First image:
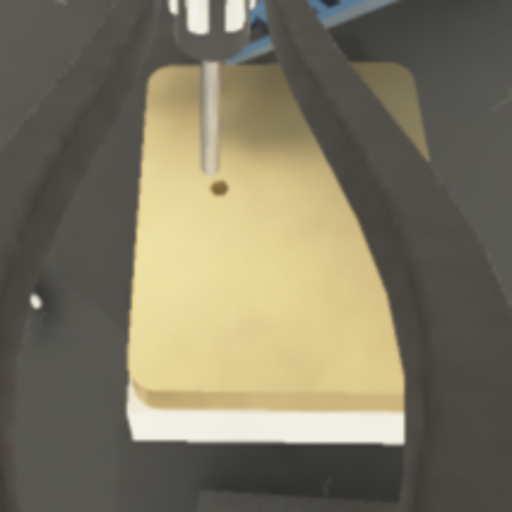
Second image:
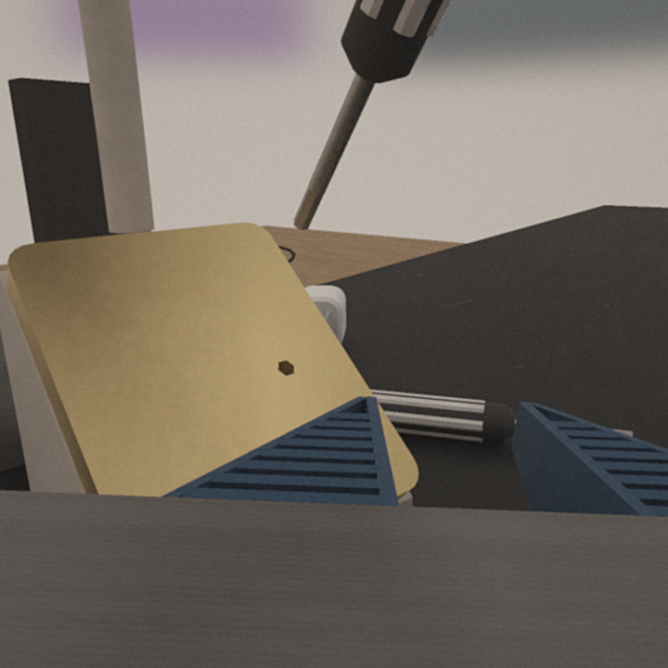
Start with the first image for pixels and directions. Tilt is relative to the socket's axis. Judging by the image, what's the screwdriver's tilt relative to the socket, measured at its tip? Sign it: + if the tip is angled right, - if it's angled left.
-3°

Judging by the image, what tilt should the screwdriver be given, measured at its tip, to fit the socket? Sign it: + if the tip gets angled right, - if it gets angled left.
3°

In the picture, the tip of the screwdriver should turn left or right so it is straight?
right

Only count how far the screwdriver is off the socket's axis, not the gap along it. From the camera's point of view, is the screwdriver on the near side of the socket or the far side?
The near side.

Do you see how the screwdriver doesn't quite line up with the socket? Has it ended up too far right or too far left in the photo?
It's ended up too far left.

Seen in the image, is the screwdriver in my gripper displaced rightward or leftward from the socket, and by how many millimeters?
Leftward, 1.6 mm

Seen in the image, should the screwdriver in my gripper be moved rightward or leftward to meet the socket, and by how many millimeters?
Rightward, 1.6 mm
